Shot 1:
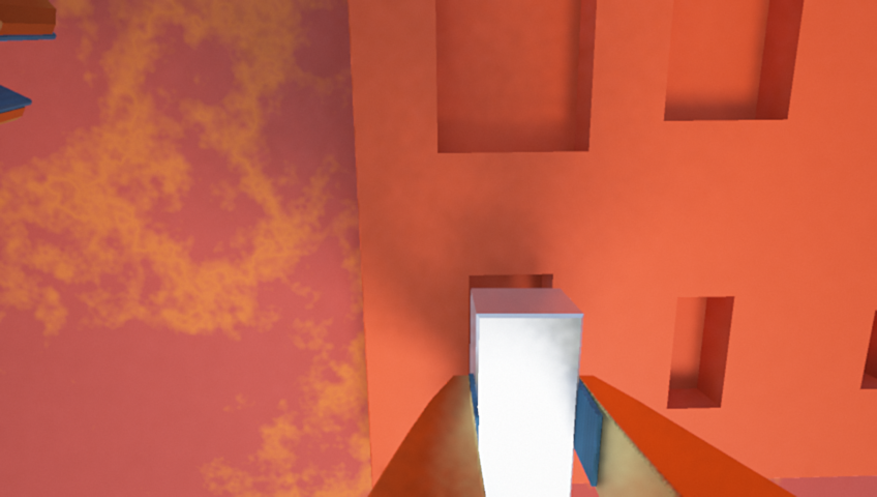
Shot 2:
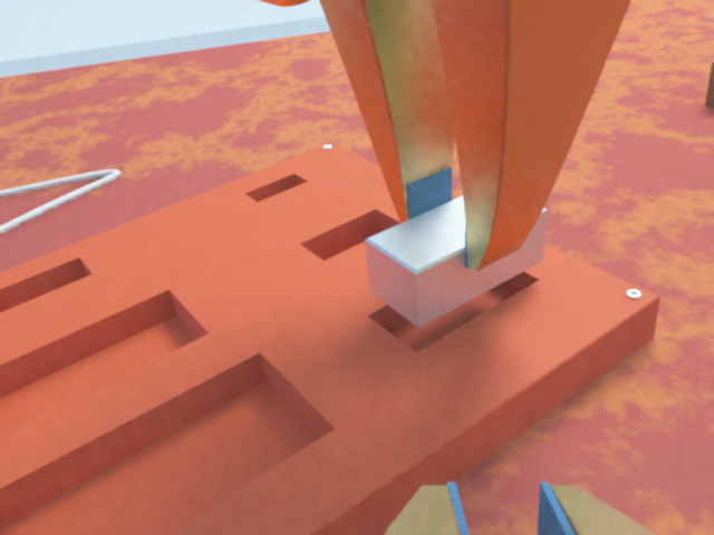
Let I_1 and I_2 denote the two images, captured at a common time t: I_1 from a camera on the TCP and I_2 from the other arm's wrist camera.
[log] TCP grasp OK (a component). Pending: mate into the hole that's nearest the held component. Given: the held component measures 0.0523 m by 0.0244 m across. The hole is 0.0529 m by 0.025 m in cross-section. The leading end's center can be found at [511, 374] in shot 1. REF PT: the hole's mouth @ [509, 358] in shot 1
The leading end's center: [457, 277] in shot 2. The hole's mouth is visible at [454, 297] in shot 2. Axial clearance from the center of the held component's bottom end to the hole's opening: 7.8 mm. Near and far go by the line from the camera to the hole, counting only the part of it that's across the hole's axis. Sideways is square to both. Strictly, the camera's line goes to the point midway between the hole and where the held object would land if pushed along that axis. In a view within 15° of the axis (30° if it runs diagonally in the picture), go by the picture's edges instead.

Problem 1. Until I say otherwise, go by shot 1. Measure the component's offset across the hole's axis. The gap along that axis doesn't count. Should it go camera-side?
Yes.

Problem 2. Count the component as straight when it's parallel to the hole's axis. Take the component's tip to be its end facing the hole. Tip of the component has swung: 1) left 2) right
2

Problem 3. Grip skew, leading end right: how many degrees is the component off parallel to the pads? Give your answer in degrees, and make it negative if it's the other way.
0.0
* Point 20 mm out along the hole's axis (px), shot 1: [524, 393]
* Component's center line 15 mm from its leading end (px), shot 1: [521, 404]
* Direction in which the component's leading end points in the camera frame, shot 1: [0.01, -0.21, 0.98]
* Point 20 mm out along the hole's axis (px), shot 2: [451, 245]
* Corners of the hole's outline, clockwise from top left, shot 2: [367, 315], [485, 251], [539, 279], [416, 352]
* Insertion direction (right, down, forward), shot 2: [0.12, 0.83, 0.55]
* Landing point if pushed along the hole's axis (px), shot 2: [458, 296]
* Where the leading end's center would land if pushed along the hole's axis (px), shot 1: [507, 361]
